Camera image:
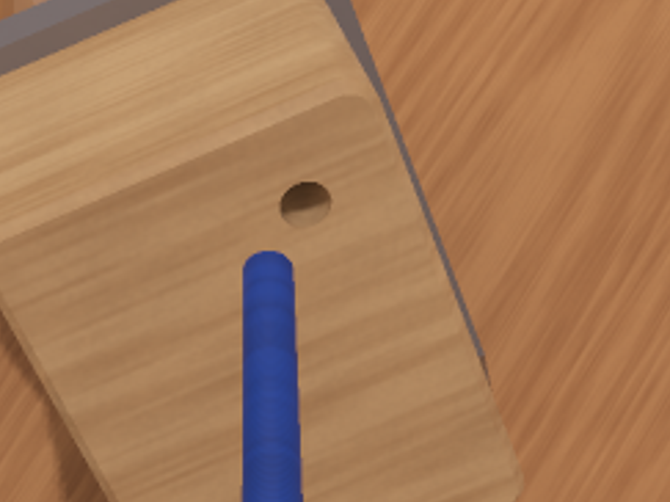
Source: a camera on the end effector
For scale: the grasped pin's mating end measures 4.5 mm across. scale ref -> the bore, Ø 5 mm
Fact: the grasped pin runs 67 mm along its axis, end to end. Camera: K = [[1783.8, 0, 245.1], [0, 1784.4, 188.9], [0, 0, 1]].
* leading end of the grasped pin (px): (268, 269)
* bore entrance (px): (305, 205)
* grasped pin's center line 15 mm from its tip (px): (270, 378)
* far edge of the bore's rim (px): (313, 225)
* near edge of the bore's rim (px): (297, 183)
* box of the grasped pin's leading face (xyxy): [242, 248, 293, 290]
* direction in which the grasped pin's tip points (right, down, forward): [0.00, -0.55, 0.84]
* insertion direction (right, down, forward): [-0.19, -0.49, 0.85]
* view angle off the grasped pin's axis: 36°
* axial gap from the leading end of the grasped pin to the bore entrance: 9.9 mm
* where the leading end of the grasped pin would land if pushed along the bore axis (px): (246, 211)
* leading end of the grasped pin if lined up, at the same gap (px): (330, 261)

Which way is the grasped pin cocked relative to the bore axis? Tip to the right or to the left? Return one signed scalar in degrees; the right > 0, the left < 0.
11

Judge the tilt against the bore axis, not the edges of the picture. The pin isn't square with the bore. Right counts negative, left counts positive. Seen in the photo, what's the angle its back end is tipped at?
11°
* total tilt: 11°
